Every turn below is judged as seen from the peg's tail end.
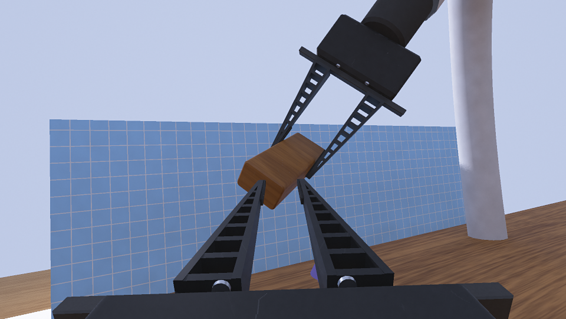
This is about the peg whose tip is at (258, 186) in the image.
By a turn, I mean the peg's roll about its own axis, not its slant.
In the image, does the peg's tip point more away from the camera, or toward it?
toward
